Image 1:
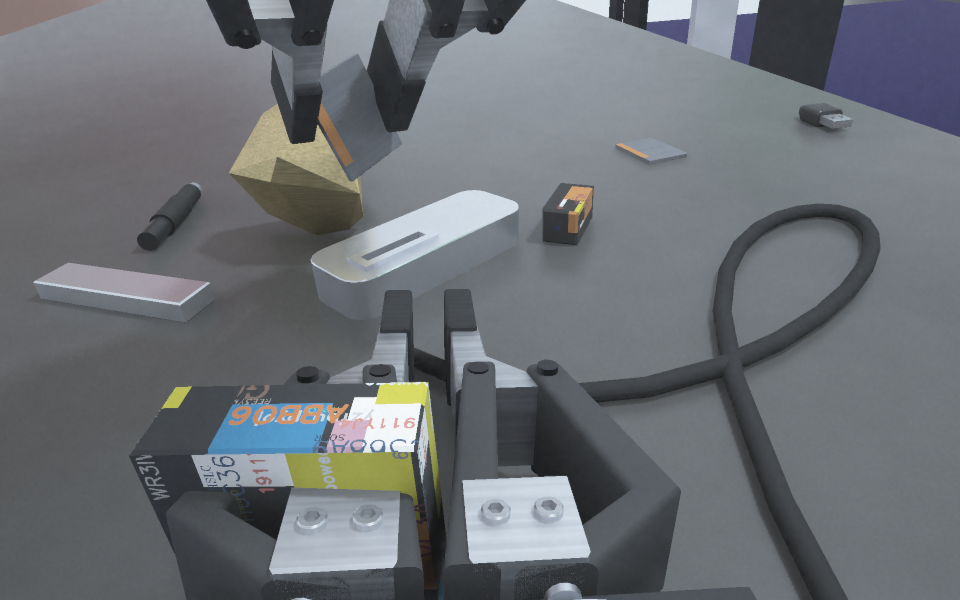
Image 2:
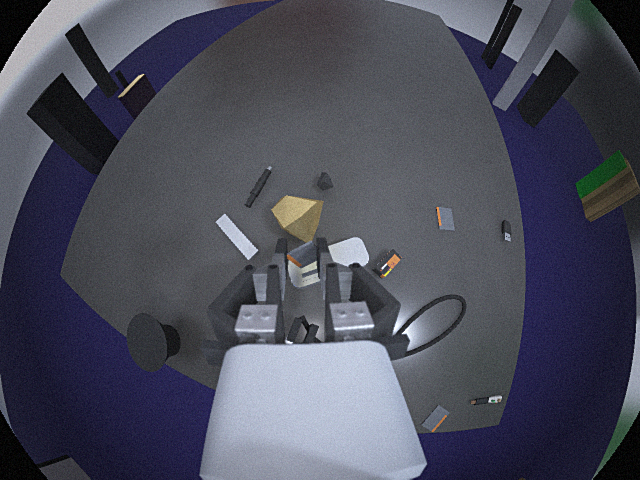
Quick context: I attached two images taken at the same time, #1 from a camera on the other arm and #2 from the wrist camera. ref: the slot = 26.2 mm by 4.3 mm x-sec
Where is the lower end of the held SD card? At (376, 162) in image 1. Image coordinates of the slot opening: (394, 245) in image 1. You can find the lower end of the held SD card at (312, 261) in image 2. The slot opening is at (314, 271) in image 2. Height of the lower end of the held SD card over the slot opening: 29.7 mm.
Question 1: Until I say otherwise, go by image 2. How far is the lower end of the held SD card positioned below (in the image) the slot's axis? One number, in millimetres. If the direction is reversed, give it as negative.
-3
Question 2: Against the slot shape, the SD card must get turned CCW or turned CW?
CW
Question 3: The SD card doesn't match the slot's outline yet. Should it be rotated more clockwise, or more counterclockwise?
It should be rotated more clockwise.
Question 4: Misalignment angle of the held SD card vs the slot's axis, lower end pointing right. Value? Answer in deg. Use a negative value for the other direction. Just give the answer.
19
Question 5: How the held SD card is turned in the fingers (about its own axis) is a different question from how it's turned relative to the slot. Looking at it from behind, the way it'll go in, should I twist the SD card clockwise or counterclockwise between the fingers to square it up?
clockwise
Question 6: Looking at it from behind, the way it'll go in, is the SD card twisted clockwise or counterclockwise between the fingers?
counterclockwise
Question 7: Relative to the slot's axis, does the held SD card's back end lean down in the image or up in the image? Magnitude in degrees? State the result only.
6° up
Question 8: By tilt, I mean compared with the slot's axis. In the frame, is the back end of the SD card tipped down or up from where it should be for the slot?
up
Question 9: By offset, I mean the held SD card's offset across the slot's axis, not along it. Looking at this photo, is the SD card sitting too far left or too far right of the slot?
It's sitting too far left.
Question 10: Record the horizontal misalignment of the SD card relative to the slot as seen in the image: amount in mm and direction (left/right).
1 mm left
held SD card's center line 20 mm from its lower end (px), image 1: (347, 106)
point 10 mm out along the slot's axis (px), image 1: (390, 219)
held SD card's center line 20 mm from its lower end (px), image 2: (303, 254)
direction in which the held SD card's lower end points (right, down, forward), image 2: [0.31, 0.40, 0.86]
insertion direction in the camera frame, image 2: [0.00, 0.31, 0.95]
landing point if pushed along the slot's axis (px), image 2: (313, 268)
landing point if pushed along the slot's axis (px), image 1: (387, 242)
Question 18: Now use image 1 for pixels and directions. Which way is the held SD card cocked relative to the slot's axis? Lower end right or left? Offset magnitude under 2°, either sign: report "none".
right
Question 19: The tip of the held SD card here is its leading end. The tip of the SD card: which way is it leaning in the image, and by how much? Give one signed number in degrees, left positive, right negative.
-20°
